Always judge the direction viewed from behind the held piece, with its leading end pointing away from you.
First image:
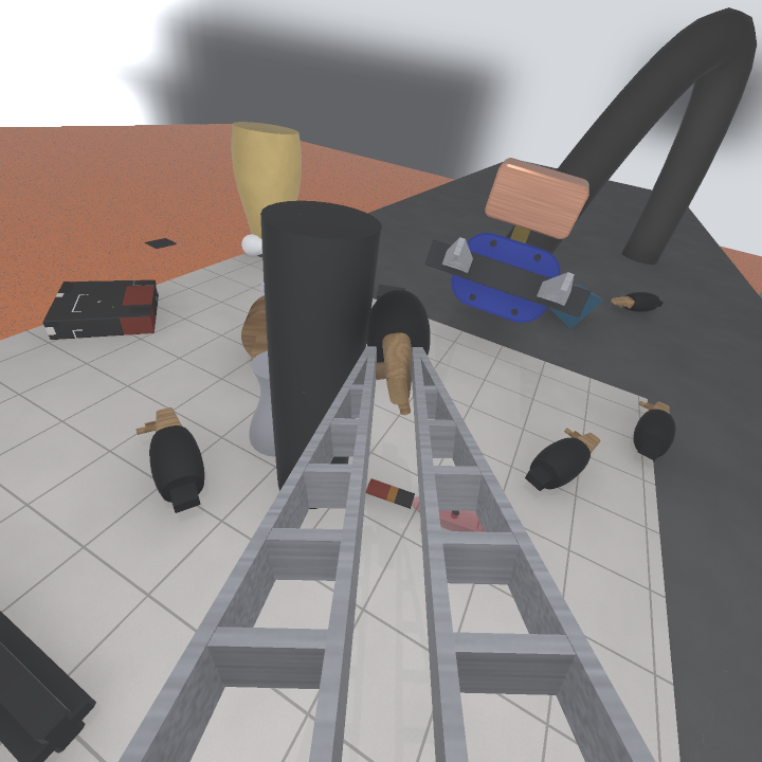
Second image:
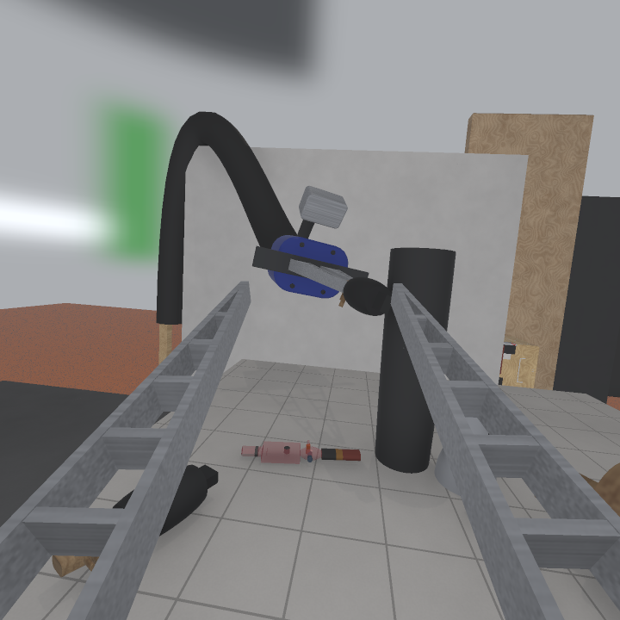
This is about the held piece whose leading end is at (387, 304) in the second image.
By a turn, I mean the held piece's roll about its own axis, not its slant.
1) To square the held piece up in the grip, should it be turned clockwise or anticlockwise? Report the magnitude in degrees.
10 degrees clockwise

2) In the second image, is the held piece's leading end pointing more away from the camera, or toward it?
Toward

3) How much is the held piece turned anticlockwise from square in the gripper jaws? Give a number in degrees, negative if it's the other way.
10
